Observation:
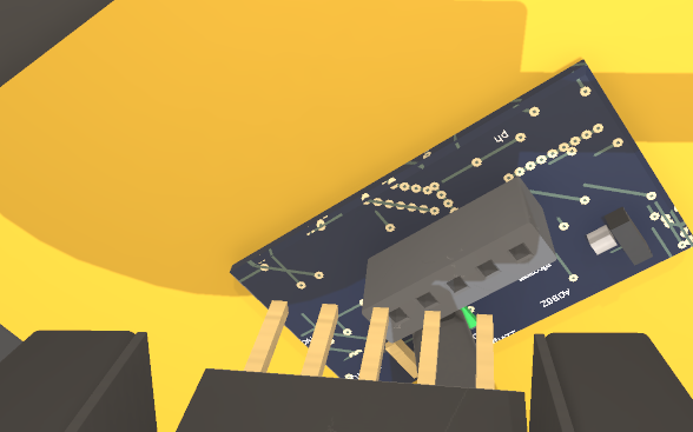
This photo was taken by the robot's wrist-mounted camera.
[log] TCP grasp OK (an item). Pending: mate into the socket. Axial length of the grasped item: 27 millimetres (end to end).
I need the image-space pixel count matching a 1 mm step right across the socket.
7.2
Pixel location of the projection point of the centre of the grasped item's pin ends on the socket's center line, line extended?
(465, 420)
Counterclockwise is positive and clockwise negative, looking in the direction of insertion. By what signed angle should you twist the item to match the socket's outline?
+35°
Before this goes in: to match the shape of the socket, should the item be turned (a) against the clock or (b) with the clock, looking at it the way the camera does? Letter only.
a
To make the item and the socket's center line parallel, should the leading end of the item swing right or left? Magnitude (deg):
Left, 5°
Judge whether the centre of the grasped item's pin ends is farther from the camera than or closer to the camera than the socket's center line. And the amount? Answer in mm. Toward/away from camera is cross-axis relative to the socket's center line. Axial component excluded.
Closer, 16 mm
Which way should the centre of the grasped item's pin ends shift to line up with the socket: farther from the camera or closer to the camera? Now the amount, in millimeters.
Farther, 16 mm
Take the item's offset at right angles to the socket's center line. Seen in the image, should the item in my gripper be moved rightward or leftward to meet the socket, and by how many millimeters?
Rightward, 9 mm
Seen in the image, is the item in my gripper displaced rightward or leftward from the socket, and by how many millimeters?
Leftward, 9 mm
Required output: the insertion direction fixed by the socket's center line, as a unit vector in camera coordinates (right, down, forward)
[0.00, -0.43, 0.90]
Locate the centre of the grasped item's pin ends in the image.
(381, 313)
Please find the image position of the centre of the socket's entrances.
(456, 286)
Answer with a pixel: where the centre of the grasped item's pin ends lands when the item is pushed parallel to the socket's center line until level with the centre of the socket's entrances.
(391, 192)
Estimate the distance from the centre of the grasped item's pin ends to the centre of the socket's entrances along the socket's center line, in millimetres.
21 mm
